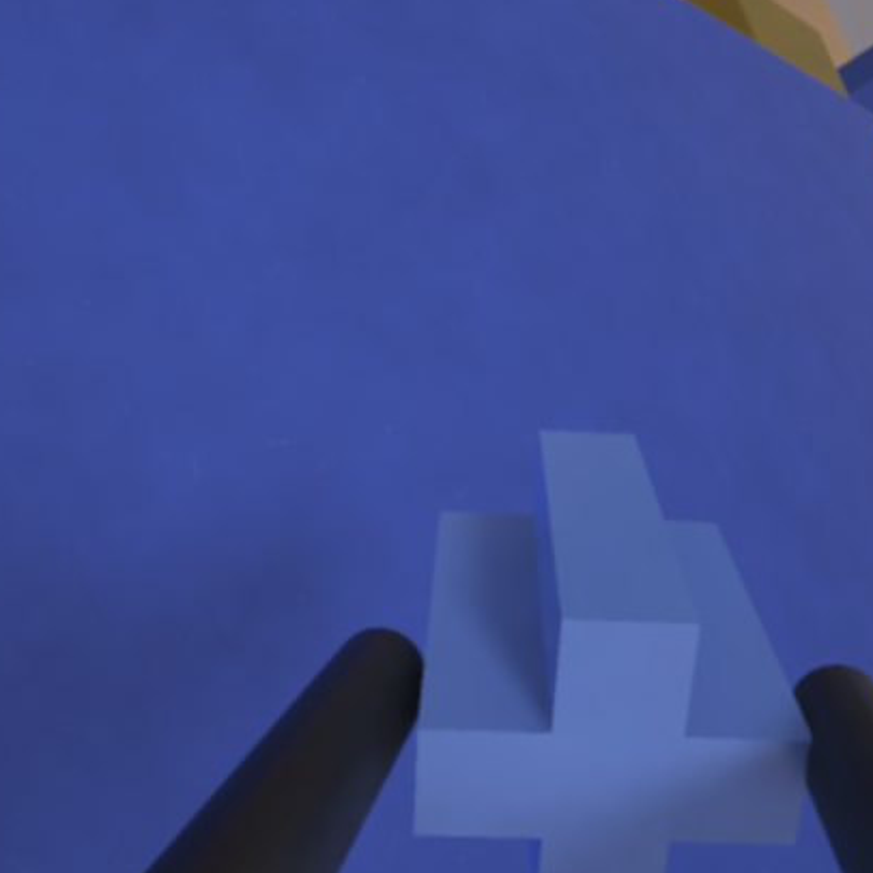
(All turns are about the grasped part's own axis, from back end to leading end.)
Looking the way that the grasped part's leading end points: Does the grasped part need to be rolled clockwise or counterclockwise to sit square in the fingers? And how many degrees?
3° counterclockwise
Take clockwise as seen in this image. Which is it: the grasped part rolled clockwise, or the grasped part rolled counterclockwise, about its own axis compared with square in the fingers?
clockwise
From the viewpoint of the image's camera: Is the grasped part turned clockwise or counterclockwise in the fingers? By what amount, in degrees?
3° clockwise
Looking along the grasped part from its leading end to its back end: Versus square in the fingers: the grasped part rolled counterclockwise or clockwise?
counterclockwise
